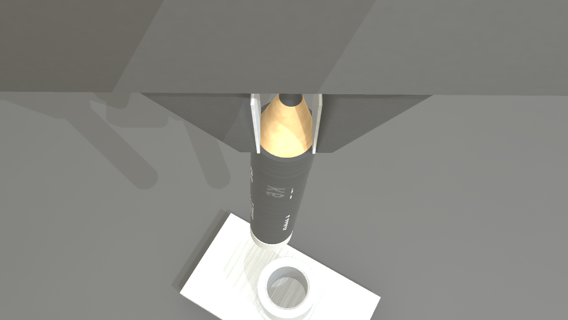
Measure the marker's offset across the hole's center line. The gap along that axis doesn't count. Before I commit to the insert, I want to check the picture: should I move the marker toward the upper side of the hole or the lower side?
Move it toward the lower side in the picture.
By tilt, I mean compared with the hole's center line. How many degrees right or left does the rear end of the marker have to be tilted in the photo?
3.6° left.
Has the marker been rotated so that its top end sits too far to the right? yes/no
yes
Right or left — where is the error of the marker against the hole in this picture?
Left
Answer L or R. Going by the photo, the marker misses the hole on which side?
L
